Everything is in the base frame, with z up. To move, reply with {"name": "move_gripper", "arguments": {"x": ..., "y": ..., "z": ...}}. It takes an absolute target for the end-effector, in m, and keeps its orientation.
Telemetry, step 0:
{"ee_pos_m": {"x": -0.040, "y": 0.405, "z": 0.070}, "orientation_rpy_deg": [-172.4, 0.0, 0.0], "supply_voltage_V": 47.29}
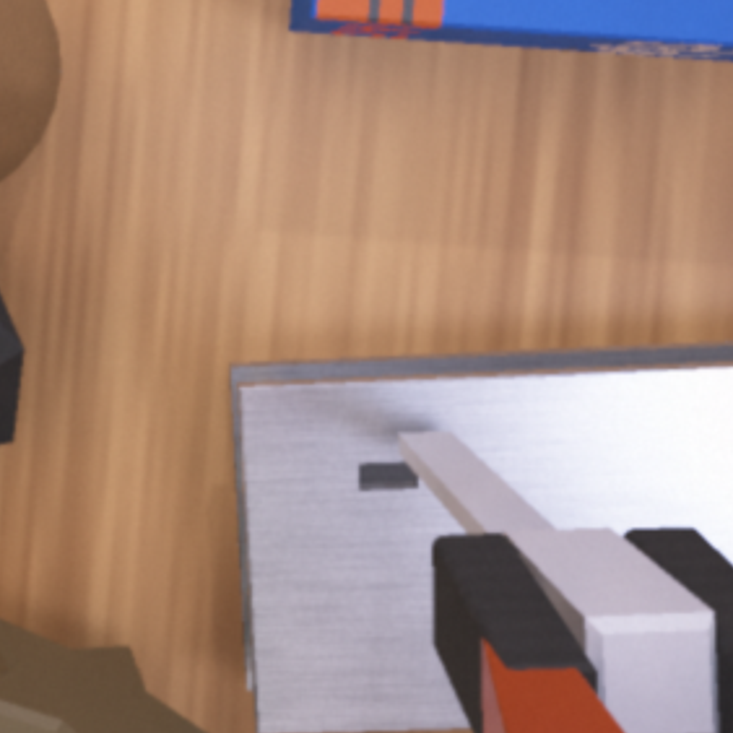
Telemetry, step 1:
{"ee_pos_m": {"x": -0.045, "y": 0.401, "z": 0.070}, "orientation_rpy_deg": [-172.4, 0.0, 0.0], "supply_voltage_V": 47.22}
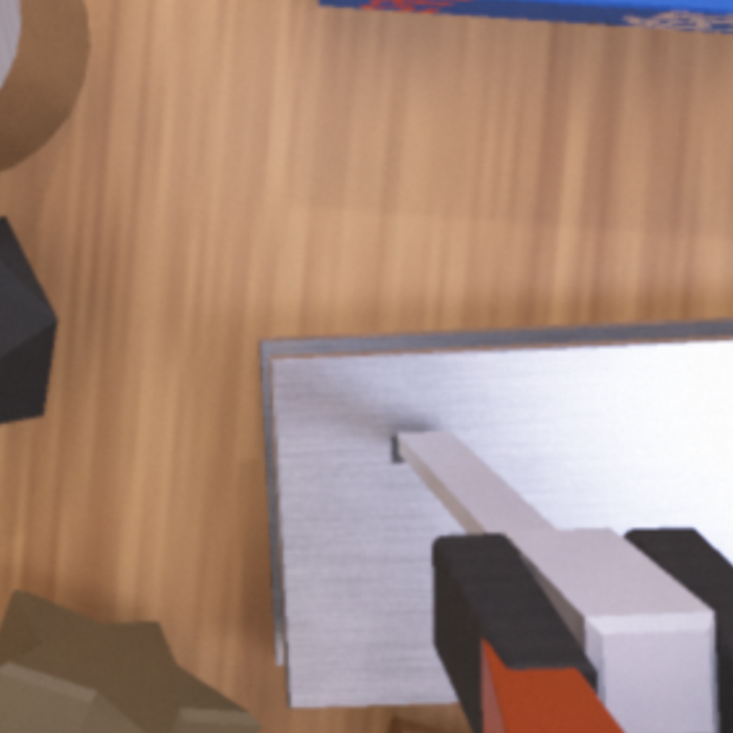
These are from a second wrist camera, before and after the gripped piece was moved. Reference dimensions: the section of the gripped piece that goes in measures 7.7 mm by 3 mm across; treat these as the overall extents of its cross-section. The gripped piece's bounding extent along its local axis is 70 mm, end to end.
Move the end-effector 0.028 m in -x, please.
{"name": "move_gripper", "arguments": {"x": -0.073, "y": 0.401, "z": 0.070}}
